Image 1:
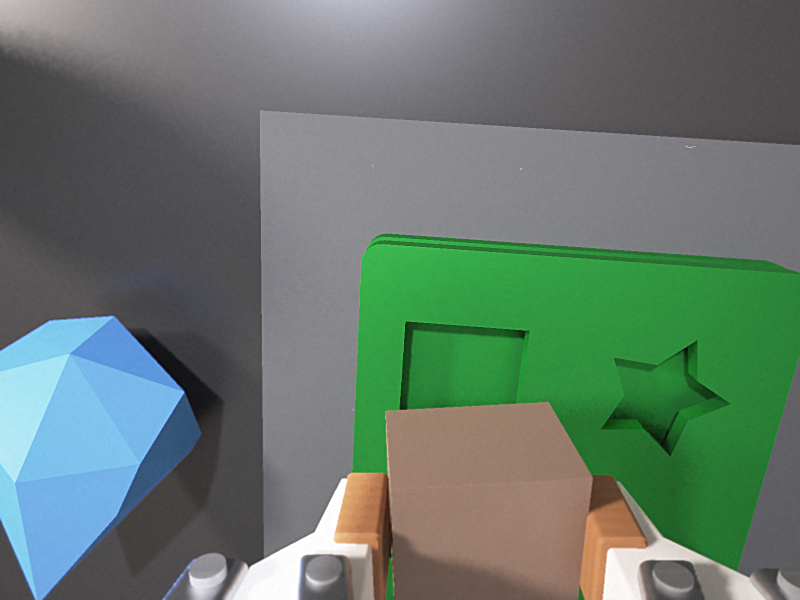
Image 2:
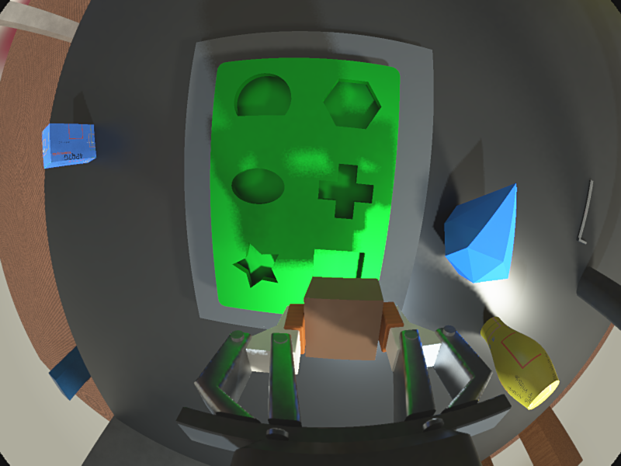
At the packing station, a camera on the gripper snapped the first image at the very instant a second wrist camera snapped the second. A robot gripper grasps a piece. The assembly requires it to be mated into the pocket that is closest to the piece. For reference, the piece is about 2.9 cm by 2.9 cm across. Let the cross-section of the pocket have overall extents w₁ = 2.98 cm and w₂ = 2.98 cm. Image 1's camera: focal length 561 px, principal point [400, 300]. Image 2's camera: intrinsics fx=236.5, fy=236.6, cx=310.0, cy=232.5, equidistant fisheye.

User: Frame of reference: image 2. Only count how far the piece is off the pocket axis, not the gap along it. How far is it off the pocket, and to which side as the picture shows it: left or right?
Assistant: 1 mm to the right
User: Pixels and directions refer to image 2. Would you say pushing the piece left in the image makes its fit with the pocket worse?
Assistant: No
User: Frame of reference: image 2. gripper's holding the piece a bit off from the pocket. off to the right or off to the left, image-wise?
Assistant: to the right
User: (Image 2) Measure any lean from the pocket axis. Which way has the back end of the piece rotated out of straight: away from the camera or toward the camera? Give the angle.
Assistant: Toward the camera, 5°
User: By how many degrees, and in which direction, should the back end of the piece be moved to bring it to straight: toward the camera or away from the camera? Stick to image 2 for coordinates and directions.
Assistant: 5°, away from the camera
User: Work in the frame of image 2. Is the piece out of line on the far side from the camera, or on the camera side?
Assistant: On the camera side, 1 mm.
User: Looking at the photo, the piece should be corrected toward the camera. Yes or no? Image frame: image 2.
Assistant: No
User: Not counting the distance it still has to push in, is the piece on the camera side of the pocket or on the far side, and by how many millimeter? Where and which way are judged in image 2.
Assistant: On the camera side, 1 mm.
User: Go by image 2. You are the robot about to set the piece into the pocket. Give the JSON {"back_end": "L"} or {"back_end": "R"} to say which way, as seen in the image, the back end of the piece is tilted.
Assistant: {"back_end": "L"}
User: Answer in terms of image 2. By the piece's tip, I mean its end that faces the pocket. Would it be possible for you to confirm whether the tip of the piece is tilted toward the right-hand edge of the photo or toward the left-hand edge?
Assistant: It is tilted toward the right-hand edge.
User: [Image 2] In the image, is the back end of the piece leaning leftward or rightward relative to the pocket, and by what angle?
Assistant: Leftward, 6°
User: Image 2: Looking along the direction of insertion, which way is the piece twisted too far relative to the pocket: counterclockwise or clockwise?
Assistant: counterclockwise
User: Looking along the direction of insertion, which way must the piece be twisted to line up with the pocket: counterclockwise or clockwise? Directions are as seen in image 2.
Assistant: clockwise
